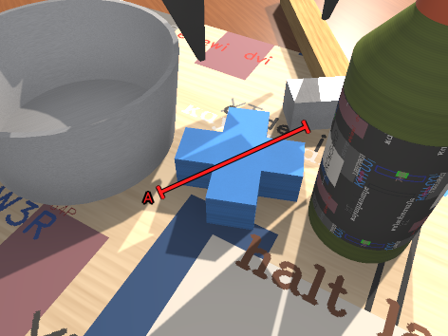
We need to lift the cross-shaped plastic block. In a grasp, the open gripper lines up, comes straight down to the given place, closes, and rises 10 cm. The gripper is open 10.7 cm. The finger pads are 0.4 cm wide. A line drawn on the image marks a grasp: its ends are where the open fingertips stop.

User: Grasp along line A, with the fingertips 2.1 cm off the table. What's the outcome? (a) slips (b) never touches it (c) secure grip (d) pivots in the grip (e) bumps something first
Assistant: c
